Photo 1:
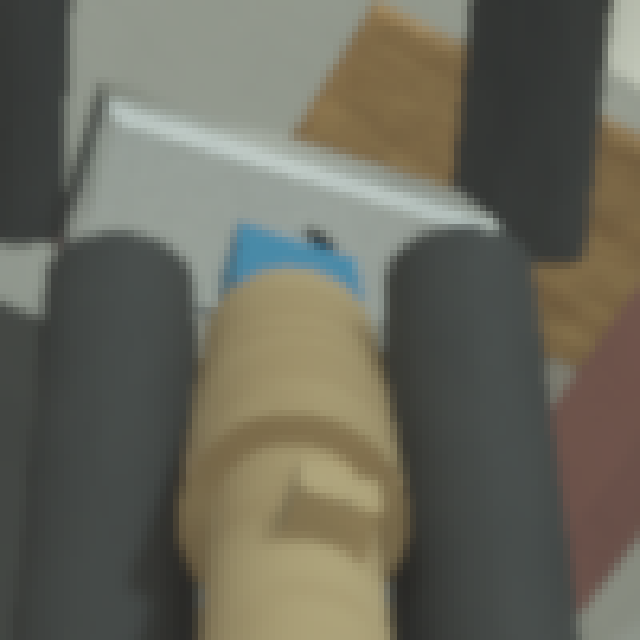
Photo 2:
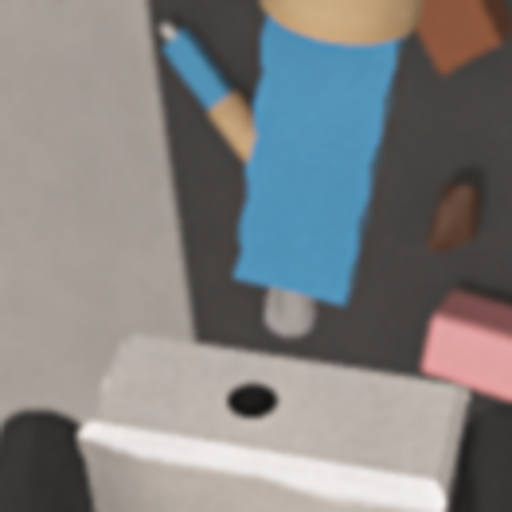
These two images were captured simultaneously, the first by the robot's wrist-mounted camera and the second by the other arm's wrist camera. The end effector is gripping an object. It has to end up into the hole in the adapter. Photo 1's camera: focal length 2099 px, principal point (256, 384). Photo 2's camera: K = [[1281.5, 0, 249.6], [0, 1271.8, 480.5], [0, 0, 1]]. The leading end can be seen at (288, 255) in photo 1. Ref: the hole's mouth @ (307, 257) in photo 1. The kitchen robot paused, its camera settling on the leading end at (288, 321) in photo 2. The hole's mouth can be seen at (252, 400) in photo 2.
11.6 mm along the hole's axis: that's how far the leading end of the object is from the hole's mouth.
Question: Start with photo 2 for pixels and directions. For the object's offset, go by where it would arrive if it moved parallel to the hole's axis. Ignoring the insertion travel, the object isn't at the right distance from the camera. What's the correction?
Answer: Move it farther from the camera.
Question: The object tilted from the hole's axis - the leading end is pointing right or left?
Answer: left
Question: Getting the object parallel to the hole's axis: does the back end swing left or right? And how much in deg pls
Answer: left, 7 degrees
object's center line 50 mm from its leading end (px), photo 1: (292, 468)
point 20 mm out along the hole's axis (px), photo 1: (348, 316)
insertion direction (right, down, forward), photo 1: [-0.12, -0.26, 0.96]
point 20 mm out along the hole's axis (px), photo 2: (245, 220)
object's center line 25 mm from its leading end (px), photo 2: (334, 39)
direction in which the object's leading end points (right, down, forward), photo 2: [-0.10, 0.67, 0.73]
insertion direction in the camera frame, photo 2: [0.03, 0.66, 0.75]
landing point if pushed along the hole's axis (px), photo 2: (289, 419)
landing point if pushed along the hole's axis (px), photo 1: (268, 224)
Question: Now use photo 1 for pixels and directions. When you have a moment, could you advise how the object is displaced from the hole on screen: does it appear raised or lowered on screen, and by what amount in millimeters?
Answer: Raised, 3 mm
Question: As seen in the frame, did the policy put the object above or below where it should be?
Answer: Above
